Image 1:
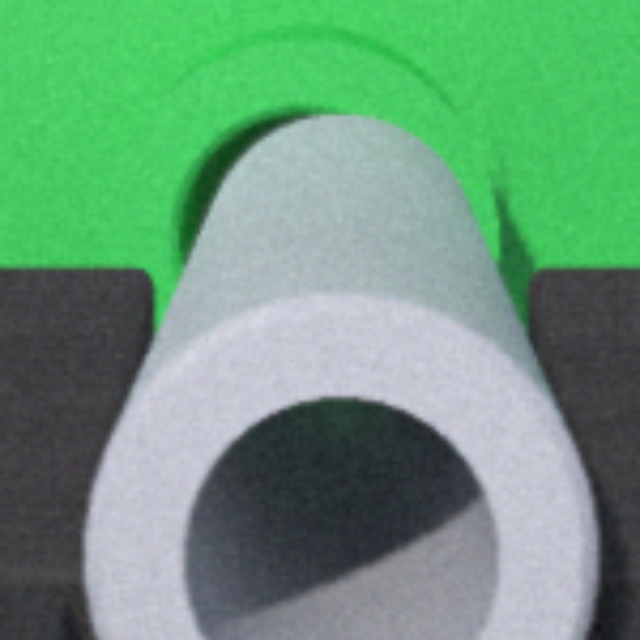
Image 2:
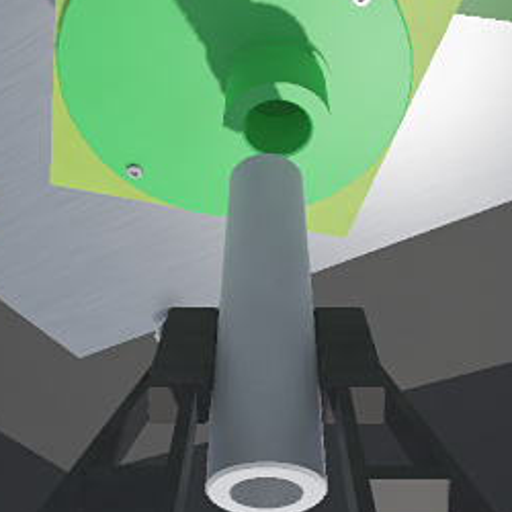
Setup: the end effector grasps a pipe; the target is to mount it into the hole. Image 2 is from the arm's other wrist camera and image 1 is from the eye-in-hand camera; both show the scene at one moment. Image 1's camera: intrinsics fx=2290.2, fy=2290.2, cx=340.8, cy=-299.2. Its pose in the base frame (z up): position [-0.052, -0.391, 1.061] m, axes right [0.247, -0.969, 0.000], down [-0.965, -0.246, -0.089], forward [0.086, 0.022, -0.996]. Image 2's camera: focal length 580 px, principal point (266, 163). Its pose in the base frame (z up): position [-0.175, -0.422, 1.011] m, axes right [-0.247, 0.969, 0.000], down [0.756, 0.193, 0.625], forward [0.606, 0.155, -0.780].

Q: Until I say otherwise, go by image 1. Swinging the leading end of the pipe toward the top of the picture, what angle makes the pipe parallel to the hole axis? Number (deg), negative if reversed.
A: 0
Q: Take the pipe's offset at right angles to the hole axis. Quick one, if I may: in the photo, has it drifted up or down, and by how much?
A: Up, 2.1 mm
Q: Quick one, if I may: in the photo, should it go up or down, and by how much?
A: Down, 2.1 mm
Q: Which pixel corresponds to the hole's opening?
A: (301, 238)
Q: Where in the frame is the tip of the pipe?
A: (341, 253)
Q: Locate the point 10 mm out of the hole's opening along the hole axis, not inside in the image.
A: (299, 257)
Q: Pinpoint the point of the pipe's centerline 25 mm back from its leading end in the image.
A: (341, 314)
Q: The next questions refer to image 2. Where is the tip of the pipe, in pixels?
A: (266, 182)
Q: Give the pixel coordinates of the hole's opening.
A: (277, 129)
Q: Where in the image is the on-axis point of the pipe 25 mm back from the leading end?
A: (266, 252)
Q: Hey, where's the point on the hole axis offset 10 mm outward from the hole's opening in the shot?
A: (277, 150)
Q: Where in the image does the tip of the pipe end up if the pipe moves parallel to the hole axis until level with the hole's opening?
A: (266, 135)
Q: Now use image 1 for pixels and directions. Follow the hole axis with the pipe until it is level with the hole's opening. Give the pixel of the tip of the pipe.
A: (341, 213)
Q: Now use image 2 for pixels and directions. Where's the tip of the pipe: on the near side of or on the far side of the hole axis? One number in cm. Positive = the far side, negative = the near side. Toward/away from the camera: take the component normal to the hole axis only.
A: +0.20
